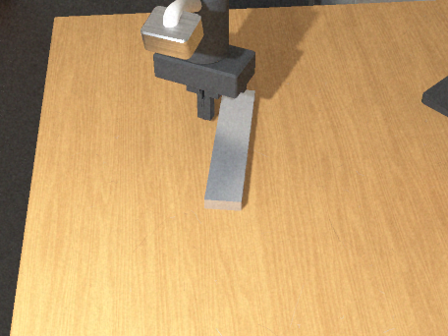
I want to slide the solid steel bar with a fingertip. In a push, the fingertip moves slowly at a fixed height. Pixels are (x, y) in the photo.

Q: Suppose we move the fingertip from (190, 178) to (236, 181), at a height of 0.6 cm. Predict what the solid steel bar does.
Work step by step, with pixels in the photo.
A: In the photo, it goes mostly right.
The center of mass is at (231, 145).
The push's line passes below the center of mass.
Pushing right, below the center of mass, turns it counterclockwise.
Answer: It slides, and turns counterclockwise by about 20° (seen from above).
